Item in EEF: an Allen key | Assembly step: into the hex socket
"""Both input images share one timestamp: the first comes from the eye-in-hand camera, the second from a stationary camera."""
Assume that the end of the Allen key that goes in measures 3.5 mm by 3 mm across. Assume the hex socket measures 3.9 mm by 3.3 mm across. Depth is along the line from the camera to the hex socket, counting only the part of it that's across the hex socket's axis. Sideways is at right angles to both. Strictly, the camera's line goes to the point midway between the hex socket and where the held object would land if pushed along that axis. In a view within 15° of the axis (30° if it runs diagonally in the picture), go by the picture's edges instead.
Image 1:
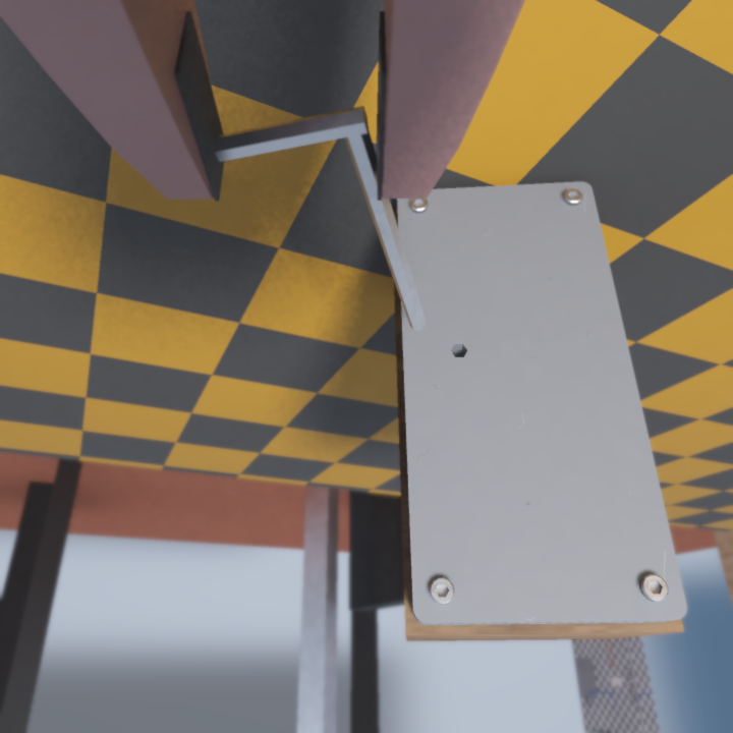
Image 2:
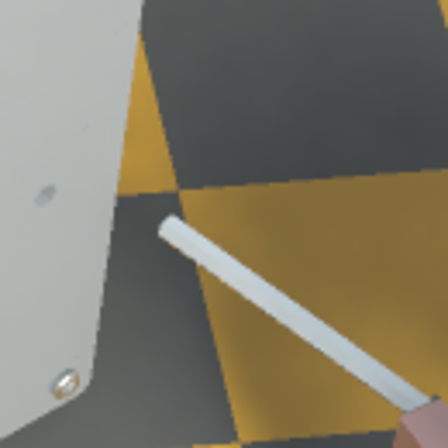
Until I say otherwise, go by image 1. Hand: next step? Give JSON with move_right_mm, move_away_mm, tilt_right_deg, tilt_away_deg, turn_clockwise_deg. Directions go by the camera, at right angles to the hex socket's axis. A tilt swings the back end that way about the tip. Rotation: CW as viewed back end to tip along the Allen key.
{"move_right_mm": 9.3, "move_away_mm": 1.7, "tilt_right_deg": 10, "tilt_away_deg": 2, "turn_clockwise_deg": 0}
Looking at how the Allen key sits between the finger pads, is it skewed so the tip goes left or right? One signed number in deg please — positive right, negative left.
+14
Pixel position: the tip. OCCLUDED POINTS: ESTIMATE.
x=418, y=324
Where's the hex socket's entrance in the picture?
x=459, y=350
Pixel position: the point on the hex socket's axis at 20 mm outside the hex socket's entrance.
x=466, y=303
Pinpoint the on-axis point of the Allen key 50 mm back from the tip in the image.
x=359, y=143
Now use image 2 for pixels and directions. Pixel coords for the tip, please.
x=165, y=225
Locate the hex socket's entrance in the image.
x=45, y=195
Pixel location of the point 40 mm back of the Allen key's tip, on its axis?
x=404, y=396
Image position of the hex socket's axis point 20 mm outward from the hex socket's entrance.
x=141, y=292
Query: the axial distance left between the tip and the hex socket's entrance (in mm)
13.2 mm
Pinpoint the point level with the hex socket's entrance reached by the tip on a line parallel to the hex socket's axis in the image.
x=102, y=162
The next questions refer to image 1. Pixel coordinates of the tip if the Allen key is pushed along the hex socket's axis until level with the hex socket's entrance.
x=417, y=353
